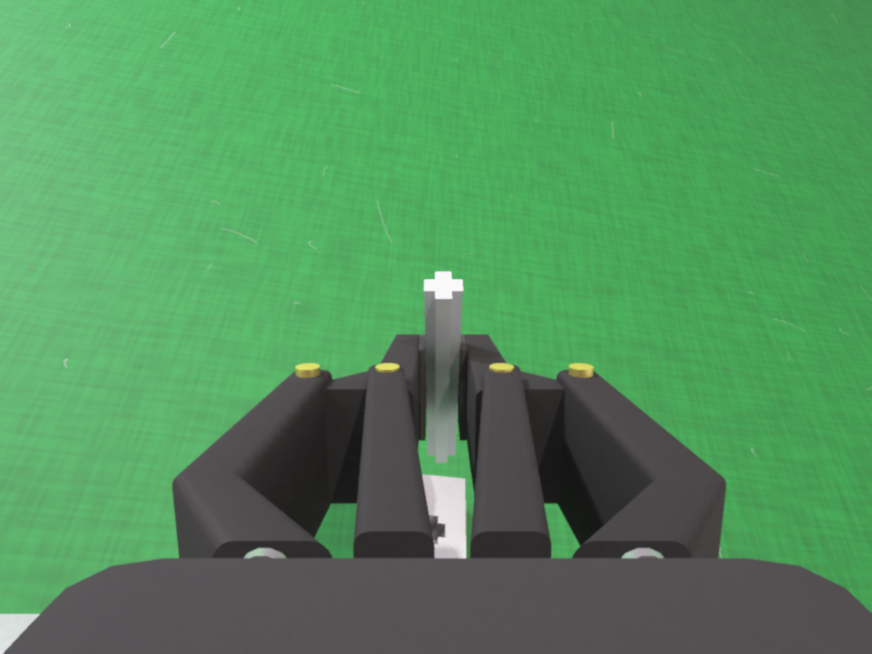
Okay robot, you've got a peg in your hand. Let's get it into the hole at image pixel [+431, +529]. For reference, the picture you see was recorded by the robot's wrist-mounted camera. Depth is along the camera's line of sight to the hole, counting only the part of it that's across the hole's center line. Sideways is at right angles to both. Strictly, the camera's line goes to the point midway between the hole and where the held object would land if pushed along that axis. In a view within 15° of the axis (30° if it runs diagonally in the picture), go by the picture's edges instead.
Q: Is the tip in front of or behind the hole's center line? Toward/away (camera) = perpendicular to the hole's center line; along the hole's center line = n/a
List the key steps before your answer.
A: Tip at (441, 450), hole at (431, 529)
Gap along the axis ≈ 28.9 mm
Pushed straight in, it lands at (423, 488)
Its miss has a component of 32.4 px away from the viewer
Scale that way ≈ 2.88 px/mm
Offset = 32.4 / 2.88 = 11.2 mm
=> Behind
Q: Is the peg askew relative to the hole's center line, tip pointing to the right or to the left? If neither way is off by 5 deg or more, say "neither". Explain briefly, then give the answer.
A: Tip at (441, 450)
50 mm back along its center line: (442, 341)
If it were straight, that would be at (484, 356)
The difference has a component of 44.4 px to the left
At about 4.21 px/mm, that's 44.4 / 4.21 = 10.5 mm
Its tail end leans asin(10.5 / 50) = 12° that way, so its tip points to the right
=> Right
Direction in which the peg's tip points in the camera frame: [0.00, 0.67, 0.74]
